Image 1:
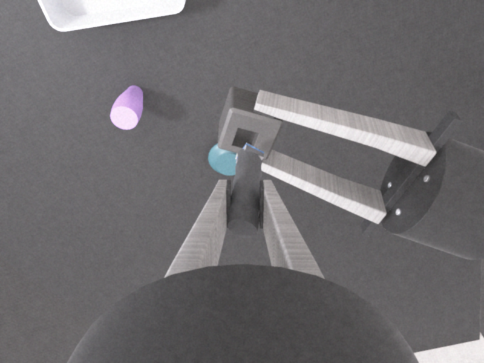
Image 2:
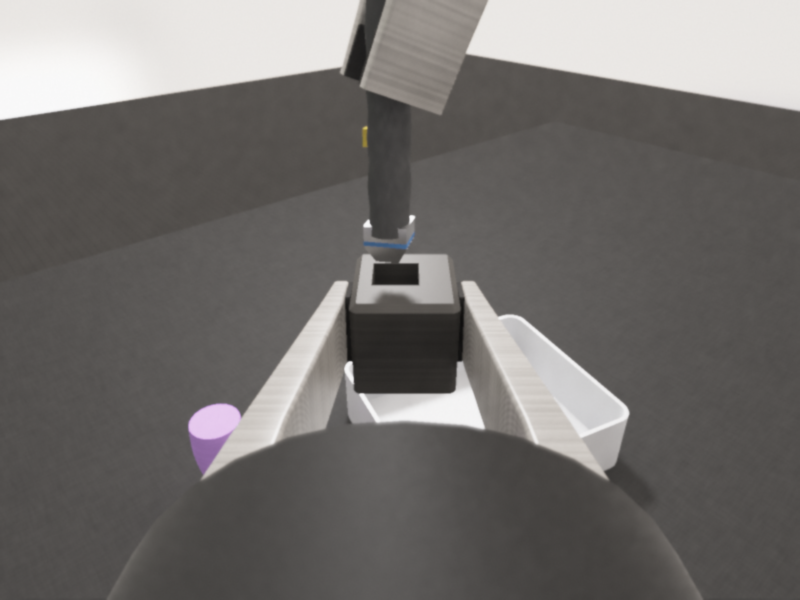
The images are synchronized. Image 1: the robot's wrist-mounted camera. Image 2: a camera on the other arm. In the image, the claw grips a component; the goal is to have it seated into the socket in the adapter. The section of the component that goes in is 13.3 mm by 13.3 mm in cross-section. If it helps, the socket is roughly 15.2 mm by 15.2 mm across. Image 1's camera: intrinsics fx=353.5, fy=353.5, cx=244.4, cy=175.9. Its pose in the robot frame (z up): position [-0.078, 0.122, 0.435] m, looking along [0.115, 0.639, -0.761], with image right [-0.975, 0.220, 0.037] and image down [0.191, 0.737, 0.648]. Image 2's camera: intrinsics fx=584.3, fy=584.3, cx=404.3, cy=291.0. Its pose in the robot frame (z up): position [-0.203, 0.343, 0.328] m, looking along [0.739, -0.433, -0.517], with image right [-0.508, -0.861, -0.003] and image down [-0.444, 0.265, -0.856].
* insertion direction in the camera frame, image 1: [-0.02, -0.64, 0.77]

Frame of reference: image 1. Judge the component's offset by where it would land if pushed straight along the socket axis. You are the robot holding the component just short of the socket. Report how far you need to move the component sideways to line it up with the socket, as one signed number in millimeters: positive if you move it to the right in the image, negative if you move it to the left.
-3.5 mm

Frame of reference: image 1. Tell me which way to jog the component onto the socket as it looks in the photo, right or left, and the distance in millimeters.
Left, 3.5 millimeters
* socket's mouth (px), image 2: [395, 273]

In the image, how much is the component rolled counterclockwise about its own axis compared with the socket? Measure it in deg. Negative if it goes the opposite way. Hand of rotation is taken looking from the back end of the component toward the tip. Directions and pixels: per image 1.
-12

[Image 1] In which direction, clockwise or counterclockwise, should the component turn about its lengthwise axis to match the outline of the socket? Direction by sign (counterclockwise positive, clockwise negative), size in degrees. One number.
12
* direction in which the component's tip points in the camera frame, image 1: [0.07, -0.61, 0.79]
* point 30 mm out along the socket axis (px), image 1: [246, 166]
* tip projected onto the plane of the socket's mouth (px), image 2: [390, 280]
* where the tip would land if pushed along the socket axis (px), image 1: [250, 143]
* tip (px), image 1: [250, 149]
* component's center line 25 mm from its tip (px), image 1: [248, 171]
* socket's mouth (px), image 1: [245, 139]
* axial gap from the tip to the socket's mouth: 8.0 mm
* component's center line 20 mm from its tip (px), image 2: [389, 197]

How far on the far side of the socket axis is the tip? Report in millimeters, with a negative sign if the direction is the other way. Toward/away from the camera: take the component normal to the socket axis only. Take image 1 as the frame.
3.1

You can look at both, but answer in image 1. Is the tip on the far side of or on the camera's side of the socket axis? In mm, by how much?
3.1 mm to the far side

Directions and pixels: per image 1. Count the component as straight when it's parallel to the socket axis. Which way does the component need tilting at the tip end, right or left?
Left

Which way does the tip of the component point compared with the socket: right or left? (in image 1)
Right
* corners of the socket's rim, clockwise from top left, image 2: [373, 263], [418, 263], [419, 285], [371, 285]
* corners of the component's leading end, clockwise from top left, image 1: [248, 143], [258, 148], [252, 156], [243, 151]
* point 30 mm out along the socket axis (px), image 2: [395, 187]

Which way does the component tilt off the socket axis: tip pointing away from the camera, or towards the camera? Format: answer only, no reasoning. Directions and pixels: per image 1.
away

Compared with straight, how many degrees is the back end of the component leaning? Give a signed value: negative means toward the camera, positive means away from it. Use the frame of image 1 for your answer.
-2°
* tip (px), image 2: [389, 258]

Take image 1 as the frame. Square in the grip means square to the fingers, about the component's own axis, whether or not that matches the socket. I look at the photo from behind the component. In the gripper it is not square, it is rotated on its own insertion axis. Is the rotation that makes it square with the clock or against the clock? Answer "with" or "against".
against

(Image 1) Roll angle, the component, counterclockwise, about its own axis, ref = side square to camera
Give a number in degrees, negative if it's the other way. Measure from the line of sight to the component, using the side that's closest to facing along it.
-25

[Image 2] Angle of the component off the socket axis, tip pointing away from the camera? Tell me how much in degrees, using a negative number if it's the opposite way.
-5
